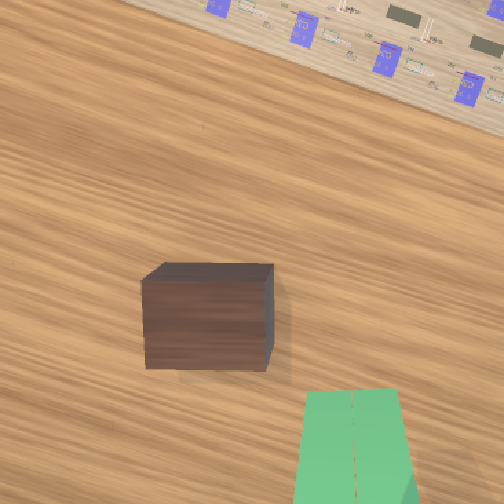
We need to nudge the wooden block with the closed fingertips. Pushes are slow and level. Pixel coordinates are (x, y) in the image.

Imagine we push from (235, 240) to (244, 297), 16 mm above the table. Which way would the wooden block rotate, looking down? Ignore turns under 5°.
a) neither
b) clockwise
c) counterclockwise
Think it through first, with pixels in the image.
In the image, it goes mostly down.
The center of mass is at (212, 314).
The push's line passes right of the center of mass.
Pushing down, right of the center of mass, turns it clockwise.
Answer: b
